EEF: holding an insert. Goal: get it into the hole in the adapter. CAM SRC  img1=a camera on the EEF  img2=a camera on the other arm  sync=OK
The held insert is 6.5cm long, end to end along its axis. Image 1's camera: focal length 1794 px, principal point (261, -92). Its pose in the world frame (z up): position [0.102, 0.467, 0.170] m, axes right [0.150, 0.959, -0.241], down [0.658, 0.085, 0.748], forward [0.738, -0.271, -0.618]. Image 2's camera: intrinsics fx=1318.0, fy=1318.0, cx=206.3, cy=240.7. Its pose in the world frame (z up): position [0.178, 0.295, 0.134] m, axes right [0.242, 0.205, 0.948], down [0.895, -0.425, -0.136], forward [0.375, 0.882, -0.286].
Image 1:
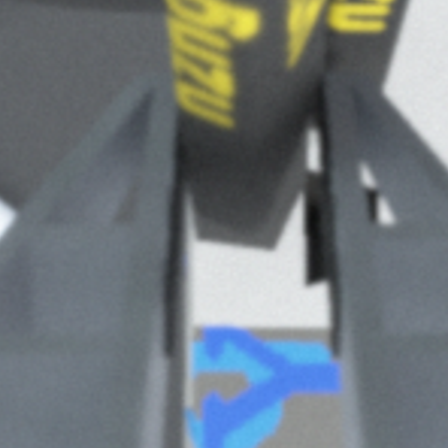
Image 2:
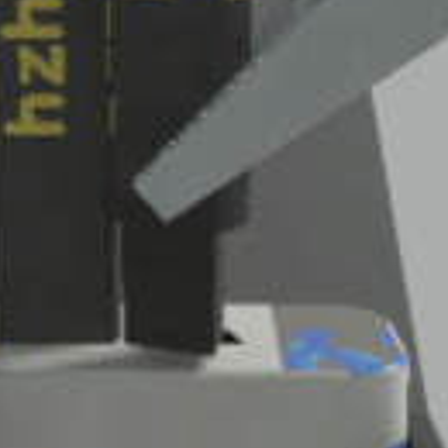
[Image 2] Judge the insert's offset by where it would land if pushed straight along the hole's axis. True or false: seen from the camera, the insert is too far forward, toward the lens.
True
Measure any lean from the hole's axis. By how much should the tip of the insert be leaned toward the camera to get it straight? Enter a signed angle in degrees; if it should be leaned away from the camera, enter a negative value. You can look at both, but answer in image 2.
3°
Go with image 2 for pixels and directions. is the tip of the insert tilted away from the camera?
yes
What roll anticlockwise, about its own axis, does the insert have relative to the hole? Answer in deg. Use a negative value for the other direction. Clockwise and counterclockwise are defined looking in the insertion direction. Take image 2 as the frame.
-24
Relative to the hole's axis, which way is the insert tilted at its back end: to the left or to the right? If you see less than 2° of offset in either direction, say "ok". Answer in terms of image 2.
ok
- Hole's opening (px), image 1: (342, 226)
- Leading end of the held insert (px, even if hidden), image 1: (256, 202)
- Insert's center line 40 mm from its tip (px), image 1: (254, 31)
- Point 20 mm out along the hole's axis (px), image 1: (362, 154)
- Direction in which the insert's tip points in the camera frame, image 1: [0.00, 0.46, 0.89]
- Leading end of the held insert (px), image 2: (181, 342)
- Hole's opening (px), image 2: (197, 337)
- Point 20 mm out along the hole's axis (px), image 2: (197, 174)
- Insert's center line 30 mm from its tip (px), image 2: (180, 82)
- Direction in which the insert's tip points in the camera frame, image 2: [0.00, 0.97, 0.24]
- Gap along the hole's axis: 1.6 mm
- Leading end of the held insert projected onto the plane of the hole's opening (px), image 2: (181, 355)
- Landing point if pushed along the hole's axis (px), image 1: (255, 208)
